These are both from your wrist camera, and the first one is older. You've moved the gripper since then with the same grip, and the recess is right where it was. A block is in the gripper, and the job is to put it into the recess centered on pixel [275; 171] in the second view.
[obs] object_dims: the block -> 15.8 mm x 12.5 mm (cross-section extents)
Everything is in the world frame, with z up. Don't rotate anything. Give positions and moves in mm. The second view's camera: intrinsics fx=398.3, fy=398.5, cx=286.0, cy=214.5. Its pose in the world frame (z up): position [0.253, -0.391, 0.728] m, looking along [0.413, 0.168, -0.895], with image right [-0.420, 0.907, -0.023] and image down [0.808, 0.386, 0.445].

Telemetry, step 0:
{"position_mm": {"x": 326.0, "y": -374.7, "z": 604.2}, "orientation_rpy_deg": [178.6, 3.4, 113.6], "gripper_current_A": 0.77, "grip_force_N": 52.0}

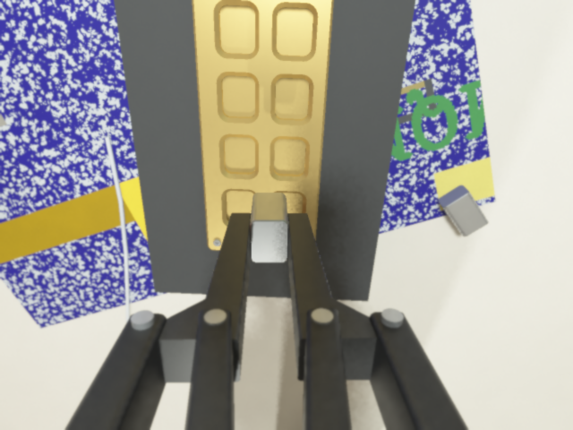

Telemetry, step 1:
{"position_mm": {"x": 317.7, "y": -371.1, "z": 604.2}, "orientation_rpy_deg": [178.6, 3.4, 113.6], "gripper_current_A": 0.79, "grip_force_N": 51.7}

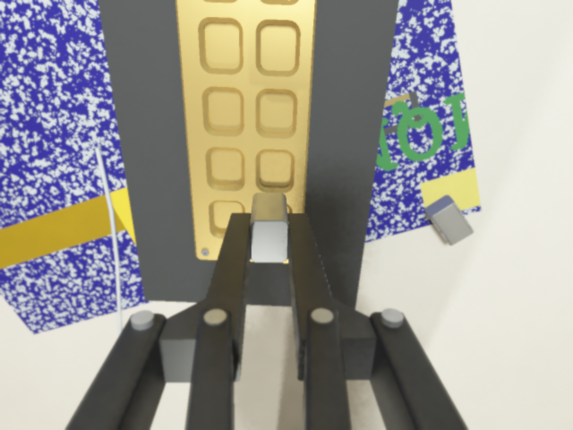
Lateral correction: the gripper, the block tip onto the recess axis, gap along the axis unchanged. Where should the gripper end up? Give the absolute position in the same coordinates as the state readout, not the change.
{"x": 316.5, "y": -371.5, "z": 604.2}

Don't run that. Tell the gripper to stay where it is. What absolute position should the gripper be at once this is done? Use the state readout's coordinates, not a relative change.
{"x": 317.7, "y": -371.1, "z": 604.2}

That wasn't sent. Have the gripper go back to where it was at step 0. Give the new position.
{"x": 326.0, "y": -374.7, "z": 604.2}
